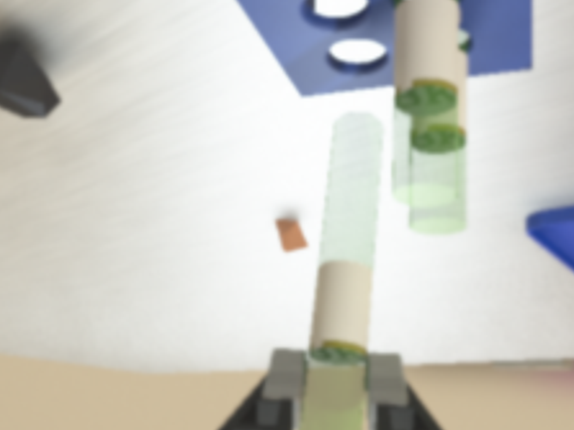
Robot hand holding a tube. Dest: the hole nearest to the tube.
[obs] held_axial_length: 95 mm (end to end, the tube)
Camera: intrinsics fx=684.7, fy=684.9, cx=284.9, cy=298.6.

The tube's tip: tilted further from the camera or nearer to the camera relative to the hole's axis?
further
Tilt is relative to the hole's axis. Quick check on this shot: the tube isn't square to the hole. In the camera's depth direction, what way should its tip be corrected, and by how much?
Toward the camera, 10°
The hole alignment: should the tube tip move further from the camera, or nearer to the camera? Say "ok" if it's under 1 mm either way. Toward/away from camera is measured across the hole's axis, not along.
nearer
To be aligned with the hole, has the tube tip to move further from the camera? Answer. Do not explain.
no
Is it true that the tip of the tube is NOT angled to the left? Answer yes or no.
yes
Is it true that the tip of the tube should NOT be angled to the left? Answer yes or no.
no
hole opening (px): (357, 58)
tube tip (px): (358, 124)
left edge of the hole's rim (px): (328, 58)
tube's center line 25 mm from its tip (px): (351, 199)
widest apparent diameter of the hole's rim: 58 px
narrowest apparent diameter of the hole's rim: 31 px
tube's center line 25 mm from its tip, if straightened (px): (356, 206)
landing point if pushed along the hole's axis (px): (360, 70)
